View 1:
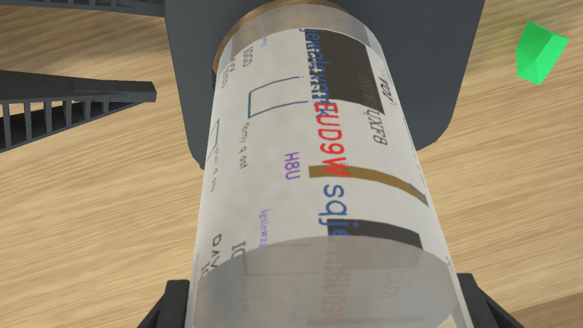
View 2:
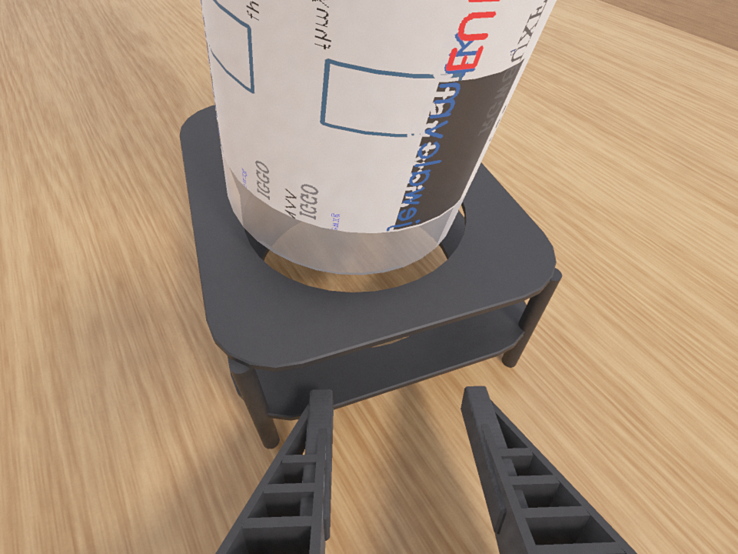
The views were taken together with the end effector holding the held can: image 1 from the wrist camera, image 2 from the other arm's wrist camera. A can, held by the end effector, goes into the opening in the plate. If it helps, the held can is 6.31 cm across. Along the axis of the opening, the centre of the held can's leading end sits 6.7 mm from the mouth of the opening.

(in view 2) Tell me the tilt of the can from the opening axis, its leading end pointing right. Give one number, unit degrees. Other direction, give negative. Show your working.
Leading end at (344, 186)
30 mm back along its center line: (359, 89)
If it were straight, that would be at (341, 80)
The difference has a component of 18.3 px right
At about 4.4 px/mm, that's 18.3 / 4.4 = 4.2 mm
Its tail end leans asin(4.2 / 30) = 8° that way, so its leading end points left
So: -8
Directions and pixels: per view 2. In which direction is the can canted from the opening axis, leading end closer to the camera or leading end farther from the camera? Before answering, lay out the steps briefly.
If it were straight, the can would be seen about 53° from end-on
It's seen about 47° from end-on
Its tail end leans 53 - 47 = 6° closer to the camera, so its leading end points farther from the camera
So: farther
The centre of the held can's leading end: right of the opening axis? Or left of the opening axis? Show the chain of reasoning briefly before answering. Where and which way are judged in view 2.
Leading end at (344, 186), opening at (355, 206)
Gap along the axis ≈ 6.7 mm
Pushed straight in, it lands at (345, 205)
Its miss has a component of 10.5 px left
Scale that way ≈ 3.44 px/mm
Offset = 10.5 / 3.44 = 3.1 mm
So: left
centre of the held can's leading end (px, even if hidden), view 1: (301, 80)
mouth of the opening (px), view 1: (294, 78)
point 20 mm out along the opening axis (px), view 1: (304, 105)
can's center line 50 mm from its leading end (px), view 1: (310, 178)
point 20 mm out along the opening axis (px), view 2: (355, 146)
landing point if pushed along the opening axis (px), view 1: (298, 71)
